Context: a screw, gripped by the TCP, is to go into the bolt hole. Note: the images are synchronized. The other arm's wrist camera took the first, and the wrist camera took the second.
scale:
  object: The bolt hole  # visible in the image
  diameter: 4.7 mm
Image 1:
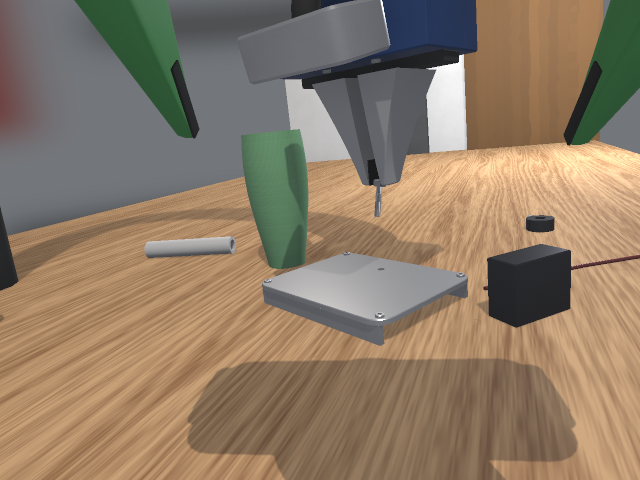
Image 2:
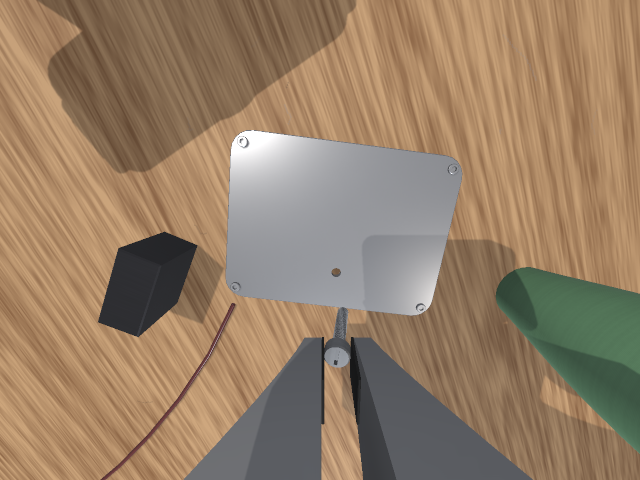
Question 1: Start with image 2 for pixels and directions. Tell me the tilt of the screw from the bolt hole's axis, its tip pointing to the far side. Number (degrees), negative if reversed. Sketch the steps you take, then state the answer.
If it were straight, the screw would be seen about 31° from end-on
It's seen about 33° from end-on
Its rear end leans 33 - 31 = 2° to the far side, so its tip points to the near side
So: -2
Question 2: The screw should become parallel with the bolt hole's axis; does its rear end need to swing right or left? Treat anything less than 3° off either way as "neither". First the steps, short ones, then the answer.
Tip at (342, 311)
20 mm back along its center line: (337, 350)
If it were straight, that would be at (348, 348)
The difference has a component of 11.1 px left
At about 3.48 px/mm, that's 11.1 / 3.48 = 3.2 mm
Its rear end leans asin(3.2 / 20) = 9° that way, so its tip points right
So: Right
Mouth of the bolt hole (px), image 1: (380, 269)
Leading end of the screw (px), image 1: (377, 216)
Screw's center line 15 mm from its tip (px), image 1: (378, 192)
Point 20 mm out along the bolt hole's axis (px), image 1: (378, 238)
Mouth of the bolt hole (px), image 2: (336, 272)
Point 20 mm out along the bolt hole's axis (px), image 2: (338, 290)
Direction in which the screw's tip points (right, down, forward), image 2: [0.15, -0.27, 0.95]
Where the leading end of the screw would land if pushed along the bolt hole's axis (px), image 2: (337, 275)
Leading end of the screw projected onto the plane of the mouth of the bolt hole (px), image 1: (381, 268)
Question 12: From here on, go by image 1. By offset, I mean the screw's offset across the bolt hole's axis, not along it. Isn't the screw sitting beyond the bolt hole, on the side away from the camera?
Yes
